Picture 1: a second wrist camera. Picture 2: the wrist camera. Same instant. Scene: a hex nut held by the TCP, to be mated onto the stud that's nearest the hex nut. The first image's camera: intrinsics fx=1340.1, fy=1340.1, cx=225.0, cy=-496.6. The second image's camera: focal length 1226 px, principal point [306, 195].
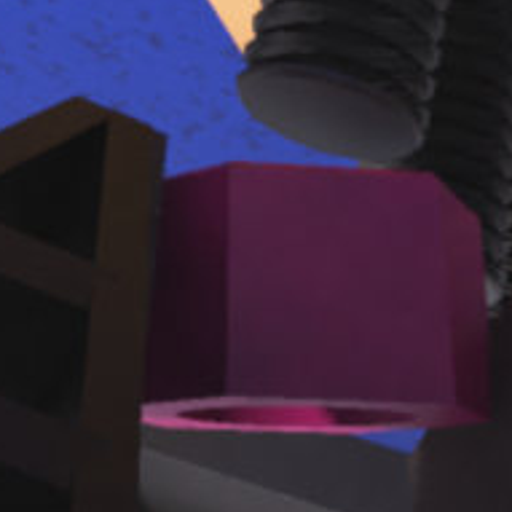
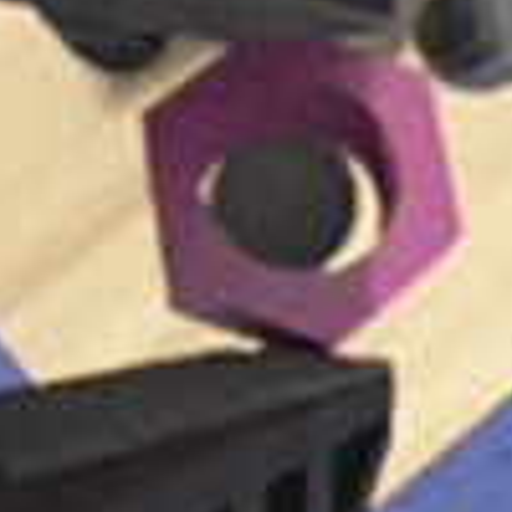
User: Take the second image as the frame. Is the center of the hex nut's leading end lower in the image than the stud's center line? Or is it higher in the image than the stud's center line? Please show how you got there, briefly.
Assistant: Leading end at [288, 215], stud at [286, 202]
Gap along the axis ≈ 4.3 mm
Pushed straight on, it lands at [283, 214]
Its miss has a component of 12.6 px down in the image
Scale that way ≈ 15.79 px/mm
Offset = 12.6 / 15.79 = 0.8 mm
=> Lower
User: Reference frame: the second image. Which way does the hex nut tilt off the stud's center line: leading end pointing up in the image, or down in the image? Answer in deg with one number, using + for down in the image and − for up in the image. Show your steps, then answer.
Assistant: Leading end at [288, 215]
10 mm back along its center line: [304, 165]
If it were straight, that would be at [302, 218]
The difference has a component of 53.3 px up in the image
At about 19.29 px/mm, that's 53.3 / 19.29 = 2.8 mm
Its rear end leans asin(2.8 / 10) = 16° that way, so its leading end points down in the image
=> 16
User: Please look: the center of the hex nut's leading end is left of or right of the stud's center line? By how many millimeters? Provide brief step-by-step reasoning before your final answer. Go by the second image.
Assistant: Leading end at [288, 215], stud at [286, 202]
Gap along the axis ≈ 4.3 mm
Pushed straight on, it lands at [283, 214]
Its miss has a component of 2.9 px left
Scale that way ≈ 15.76 px/mm
Offset = 2.9 / 15.76 = 0.2 mm
=> Left, 0.2 mm
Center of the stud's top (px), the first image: [327, 120]
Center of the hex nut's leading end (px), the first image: [293, 202]
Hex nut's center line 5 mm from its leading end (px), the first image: [295, 324]
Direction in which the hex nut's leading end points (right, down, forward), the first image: [0.01, -0.78, 0.62]
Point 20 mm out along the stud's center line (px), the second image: [317, 204]
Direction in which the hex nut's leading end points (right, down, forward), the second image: [-0.10, 0.28, 0.96]
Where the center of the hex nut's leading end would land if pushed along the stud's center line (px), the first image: [314, 112]
